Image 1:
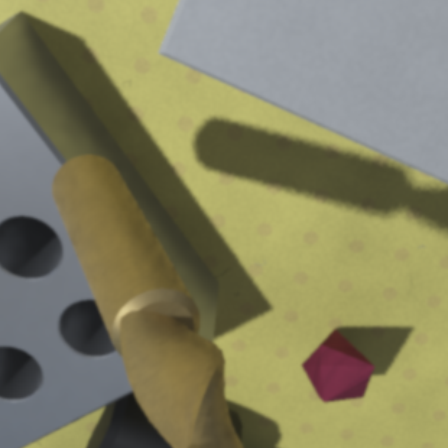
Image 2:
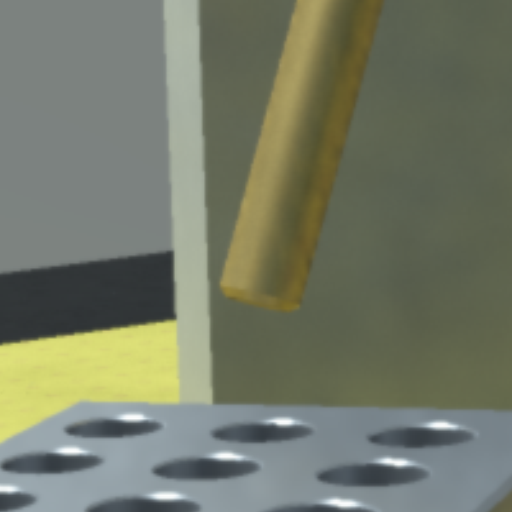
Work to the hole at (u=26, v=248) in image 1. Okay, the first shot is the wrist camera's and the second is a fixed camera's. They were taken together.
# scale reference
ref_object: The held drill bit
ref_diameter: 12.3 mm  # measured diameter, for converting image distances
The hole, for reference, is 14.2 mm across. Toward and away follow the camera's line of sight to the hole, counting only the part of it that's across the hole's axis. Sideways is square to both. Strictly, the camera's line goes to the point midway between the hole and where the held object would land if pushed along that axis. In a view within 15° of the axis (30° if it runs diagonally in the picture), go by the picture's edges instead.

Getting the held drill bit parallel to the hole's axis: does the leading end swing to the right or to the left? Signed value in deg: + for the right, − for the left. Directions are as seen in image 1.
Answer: 19
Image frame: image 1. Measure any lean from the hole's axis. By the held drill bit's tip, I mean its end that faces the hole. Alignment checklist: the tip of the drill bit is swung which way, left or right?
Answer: left
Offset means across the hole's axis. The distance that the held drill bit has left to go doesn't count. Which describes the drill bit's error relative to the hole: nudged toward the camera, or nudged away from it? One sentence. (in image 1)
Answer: It's nudged toward the camera.
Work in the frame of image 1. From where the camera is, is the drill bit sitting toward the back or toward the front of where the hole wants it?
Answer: front
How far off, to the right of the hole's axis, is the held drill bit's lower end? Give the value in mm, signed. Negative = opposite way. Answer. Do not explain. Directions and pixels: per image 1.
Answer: 5
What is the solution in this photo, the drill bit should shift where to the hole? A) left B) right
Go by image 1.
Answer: A
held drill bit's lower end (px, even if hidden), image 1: (85, 184)
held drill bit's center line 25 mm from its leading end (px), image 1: (117, 248)
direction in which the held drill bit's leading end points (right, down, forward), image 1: [-0.36, -0.46, 0.81]
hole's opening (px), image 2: (263, 431)
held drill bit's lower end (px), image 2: (257, 304)
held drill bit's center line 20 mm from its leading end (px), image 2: (293, 172)
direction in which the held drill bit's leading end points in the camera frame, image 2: [-0.25, 0.96, 0.12]
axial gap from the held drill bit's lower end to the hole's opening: 14 mm
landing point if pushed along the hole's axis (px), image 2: (260, 394)
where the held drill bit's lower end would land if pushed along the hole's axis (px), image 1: (98, 155)
